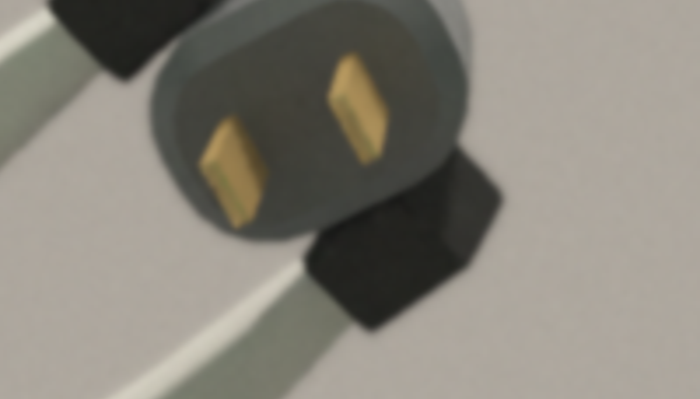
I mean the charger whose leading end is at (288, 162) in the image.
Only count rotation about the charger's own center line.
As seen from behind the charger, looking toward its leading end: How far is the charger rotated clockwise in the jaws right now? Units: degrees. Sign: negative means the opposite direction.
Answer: -15.5

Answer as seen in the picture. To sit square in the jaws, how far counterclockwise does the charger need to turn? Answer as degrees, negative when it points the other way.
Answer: +15.5

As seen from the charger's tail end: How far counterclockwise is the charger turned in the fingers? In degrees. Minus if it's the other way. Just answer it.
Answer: +15.5
